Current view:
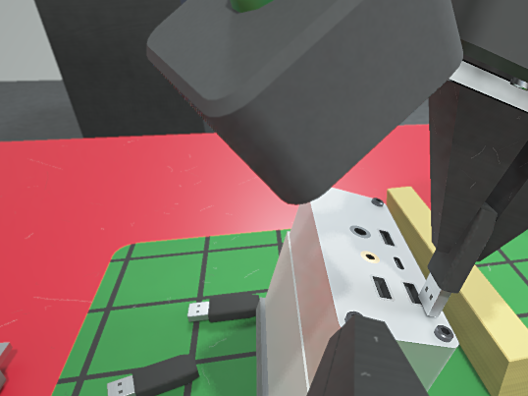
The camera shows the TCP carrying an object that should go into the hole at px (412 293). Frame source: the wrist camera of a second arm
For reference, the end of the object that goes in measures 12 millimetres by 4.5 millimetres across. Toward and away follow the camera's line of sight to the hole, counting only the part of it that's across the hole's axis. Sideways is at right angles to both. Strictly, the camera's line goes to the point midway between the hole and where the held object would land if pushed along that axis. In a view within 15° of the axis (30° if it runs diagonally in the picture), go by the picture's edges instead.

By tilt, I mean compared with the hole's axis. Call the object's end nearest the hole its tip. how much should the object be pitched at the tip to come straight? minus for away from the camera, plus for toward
-4°
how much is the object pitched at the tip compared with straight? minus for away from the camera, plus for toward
+4°
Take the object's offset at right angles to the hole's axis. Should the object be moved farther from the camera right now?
Yes
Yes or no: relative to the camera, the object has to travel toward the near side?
No
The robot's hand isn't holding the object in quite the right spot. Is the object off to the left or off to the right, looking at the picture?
It's off to the right.
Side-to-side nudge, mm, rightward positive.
-7.1 mm
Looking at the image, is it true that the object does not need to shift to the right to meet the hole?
Yes
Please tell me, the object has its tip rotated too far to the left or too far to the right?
Too far to the right.
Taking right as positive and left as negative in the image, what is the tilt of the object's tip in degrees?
2°
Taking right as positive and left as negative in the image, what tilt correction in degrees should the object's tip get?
-2°
